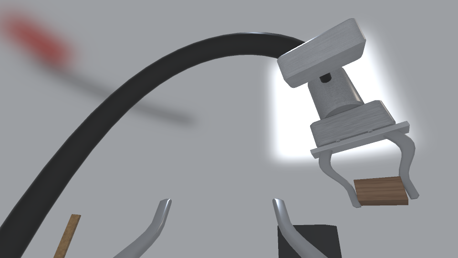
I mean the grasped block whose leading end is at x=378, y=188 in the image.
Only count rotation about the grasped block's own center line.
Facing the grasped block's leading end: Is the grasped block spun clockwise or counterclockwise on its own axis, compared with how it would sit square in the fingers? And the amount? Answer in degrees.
Clockwise, 9 degrees

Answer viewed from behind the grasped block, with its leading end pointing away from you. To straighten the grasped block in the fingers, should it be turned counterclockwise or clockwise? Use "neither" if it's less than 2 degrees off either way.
Clockwise

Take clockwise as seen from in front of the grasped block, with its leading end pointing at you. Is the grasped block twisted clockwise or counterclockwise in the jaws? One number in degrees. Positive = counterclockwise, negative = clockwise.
-9
